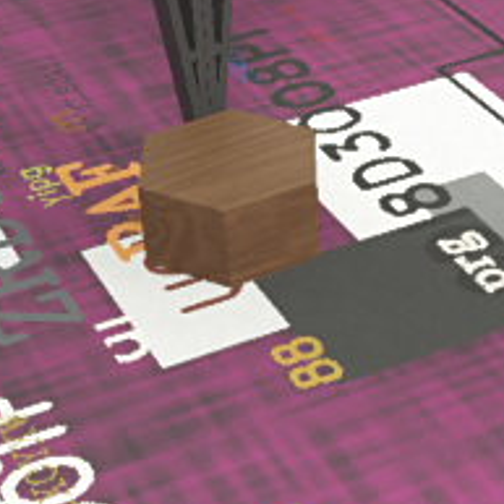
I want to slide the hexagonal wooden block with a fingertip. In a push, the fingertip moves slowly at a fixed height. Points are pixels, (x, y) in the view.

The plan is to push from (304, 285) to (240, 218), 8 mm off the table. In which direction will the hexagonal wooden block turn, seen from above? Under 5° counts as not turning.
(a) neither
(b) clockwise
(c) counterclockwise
a
